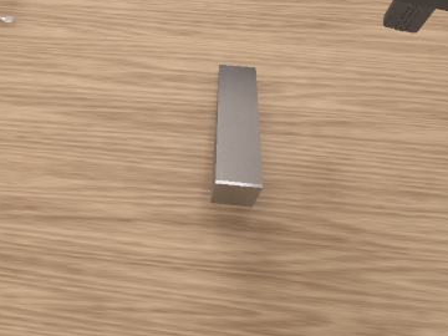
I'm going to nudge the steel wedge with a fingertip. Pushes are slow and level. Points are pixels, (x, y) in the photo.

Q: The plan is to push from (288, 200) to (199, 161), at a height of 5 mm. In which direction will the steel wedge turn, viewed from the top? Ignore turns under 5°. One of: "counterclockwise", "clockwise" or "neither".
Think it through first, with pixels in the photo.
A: In the photo, it goes mostly left.
The center of mass is at (235, 143). Projected to the push's height, it's at (234, 148).
The push's line passes below the center of mass.
Pushing left, below the center of mass, turns it clockwise.
Answer: clockwise
